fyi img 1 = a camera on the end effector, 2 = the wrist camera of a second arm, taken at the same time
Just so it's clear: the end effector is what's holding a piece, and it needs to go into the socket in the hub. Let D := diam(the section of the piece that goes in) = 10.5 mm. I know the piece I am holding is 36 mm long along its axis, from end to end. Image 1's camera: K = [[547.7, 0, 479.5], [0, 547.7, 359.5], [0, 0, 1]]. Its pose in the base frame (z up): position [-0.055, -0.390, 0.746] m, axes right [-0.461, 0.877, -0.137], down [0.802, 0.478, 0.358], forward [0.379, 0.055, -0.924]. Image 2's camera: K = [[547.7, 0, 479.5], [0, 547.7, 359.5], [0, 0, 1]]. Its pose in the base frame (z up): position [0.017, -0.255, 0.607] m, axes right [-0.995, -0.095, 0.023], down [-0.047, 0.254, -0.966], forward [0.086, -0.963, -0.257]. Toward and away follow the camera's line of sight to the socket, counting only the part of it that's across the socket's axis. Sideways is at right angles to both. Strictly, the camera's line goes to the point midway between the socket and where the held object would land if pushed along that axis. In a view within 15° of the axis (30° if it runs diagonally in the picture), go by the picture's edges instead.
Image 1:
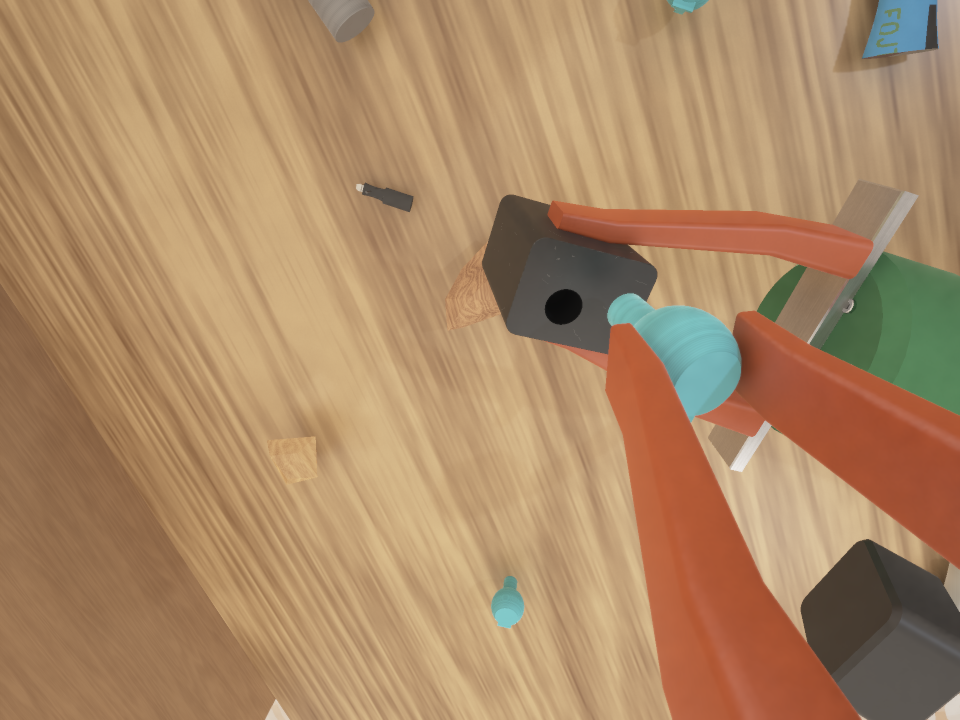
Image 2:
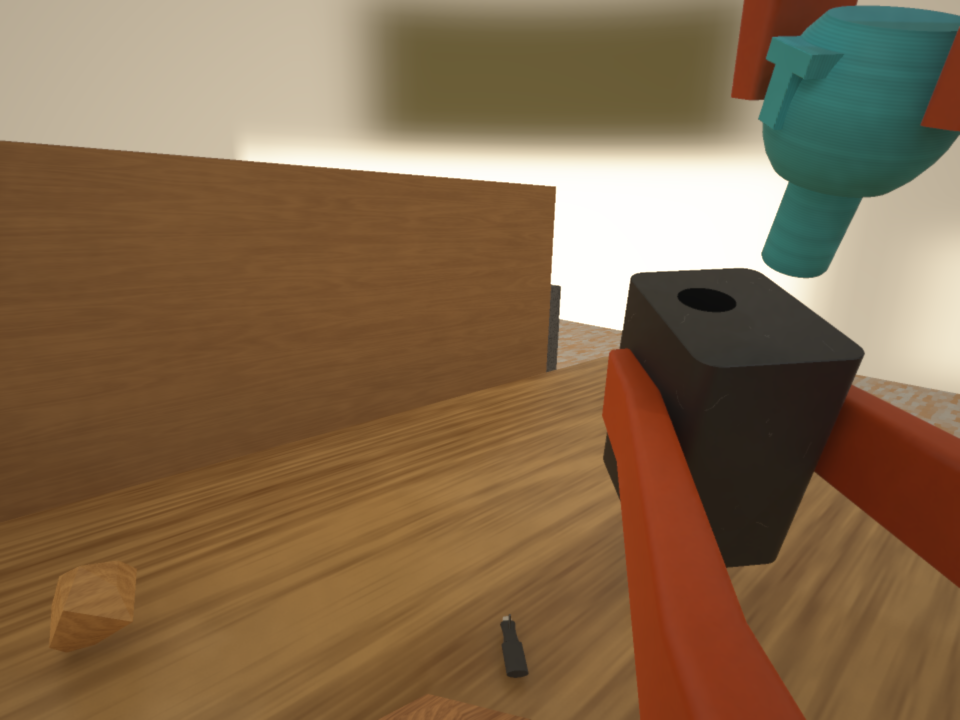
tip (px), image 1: (624, 310)
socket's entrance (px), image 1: (563, 307)
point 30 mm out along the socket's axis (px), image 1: (596, 357)
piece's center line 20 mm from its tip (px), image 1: (666, 347)
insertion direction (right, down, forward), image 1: [-0.13, -0.48, 0.87]
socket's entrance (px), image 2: (706, 299)
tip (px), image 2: (793, 262)
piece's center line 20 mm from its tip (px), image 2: (844, 143)
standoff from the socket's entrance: 12.3 mm
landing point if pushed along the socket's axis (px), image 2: (772, 325)
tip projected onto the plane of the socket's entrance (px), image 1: (609, 293)
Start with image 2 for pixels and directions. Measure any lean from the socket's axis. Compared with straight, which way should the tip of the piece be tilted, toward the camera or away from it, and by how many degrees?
Toward the camera, 8°
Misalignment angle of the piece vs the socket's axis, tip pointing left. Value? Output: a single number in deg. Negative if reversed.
5
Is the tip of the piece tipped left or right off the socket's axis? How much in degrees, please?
5° left
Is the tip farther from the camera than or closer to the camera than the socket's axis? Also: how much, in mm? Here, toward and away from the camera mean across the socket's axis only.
5.7 mm closer
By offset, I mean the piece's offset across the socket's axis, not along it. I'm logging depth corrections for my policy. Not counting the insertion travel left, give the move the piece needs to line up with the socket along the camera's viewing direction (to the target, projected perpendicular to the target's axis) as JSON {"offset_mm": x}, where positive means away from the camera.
{"offset_mm": 5.7}
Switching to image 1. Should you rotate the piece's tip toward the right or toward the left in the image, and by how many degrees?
Toward the right, 9°
